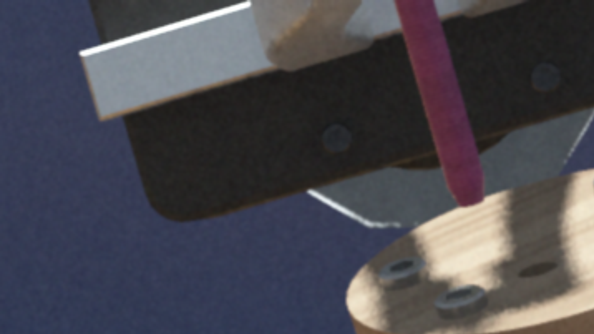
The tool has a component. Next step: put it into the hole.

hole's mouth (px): (536, 267)
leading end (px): (472, 203)
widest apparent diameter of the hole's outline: 41 px
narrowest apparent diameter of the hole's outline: 14 px
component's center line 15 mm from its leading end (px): (437, 80)
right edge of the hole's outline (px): (556, 261)
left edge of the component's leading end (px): (460, 207)
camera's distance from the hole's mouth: 29.8 cm
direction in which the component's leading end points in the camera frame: [0.29, 0.92, 0.28]
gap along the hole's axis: 0.0105 m
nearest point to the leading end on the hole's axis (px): (515, 186)
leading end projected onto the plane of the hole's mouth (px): (494, 284)
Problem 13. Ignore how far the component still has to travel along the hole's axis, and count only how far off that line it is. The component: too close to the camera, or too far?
Too close
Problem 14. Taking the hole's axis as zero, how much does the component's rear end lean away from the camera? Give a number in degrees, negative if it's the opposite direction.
+7
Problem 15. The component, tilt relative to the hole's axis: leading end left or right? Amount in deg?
1° right
